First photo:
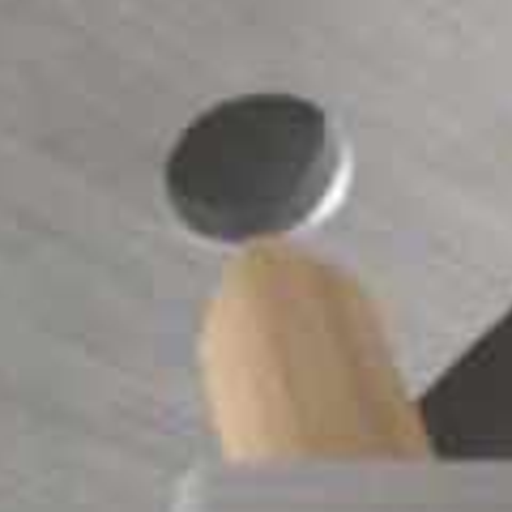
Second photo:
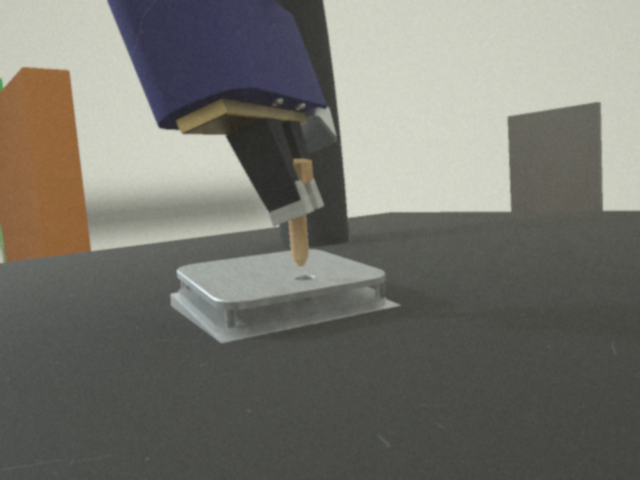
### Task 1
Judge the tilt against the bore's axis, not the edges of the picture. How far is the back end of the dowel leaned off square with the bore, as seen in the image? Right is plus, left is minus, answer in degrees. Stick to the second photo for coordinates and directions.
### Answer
-1.8°

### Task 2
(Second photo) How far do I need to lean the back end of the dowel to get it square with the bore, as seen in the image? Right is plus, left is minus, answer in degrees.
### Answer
1.8°

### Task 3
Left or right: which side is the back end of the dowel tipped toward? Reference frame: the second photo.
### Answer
Left

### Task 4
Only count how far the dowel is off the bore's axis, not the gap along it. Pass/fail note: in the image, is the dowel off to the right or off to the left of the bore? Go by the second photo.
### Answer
Off to the left

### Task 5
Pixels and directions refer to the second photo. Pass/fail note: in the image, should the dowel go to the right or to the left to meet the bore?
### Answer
To the right

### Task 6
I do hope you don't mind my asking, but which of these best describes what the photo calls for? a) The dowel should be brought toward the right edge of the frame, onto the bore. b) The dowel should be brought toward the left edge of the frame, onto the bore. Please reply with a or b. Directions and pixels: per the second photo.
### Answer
a

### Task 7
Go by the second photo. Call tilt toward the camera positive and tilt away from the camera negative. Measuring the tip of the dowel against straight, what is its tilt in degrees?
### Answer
-5.5°
